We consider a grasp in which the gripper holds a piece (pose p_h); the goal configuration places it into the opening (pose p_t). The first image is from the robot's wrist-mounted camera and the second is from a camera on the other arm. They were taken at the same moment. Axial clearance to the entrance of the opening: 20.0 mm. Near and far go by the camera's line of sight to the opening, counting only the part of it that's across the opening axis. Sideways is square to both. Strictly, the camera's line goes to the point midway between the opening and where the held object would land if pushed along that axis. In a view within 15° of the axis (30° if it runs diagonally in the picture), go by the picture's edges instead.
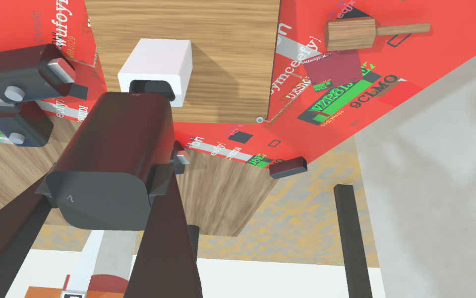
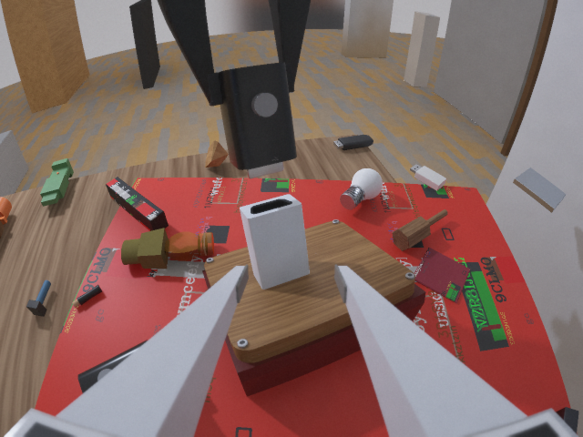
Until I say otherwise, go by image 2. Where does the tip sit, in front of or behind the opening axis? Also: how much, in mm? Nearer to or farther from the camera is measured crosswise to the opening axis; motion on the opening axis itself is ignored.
0 mm

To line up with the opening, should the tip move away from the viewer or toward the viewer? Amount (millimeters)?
0 mm
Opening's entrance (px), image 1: (151, 90)
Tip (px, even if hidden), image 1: (142, 111)
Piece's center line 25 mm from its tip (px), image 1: (128, 143)
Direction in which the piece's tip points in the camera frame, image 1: [0.01, -0.64, 0.77]
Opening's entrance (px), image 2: (269, 205)
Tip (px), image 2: (264, 173)
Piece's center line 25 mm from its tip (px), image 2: (257, 129)
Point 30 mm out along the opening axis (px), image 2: (261, 156)
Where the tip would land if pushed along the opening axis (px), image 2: (269, 205)
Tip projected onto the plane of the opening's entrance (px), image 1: (151, 91)

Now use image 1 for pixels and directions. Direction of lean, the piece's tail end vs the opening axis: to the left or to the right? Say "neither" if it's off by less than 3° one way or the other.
neither
